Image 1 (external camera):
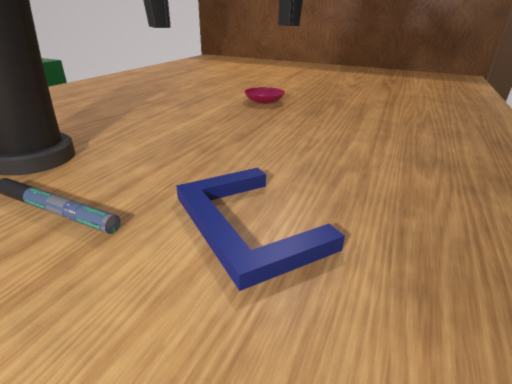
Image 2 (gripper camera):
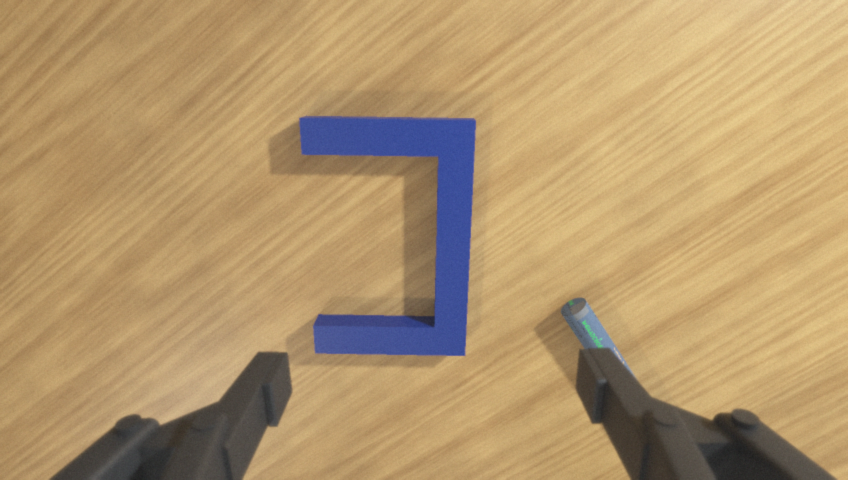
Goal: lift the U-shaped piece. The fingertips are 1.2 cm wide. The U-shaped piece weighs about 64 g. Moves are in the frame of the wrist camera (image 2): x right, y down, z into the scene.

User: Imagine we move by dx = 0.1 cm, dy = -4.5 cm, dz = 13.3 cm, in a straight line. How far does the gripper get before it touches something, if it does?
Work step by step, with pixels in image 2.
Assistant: Path of the gripper's tip: [433, 370] to [430, 219]
Height above the table: 15.2 cm to 1.1 cm
Nothing is in the way.
Answer: All the way

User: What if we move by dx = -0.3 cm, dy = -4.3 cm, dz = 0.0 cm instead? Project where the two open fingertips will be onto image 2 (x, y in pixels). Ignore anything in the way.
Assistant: [281, 204] and [566, 200]

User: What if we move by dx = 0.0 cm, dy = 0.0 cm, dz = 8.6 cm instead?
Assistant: [345, 317] and [514, 315]

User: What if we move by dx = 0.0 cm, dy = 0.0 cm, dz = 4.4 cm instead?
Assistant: [325, 337] and [536, 335]

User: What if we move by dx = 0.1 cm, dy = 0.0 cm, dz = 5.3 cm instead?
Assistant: [332, 332] and [533, 330]

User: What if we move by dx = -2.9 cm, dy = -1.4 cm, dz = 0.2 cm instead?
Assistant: [182, 318] and [462, 314]

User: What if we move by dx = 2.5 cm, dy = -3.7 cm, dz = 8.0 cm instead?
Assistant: [401, 234] and [576, 231]
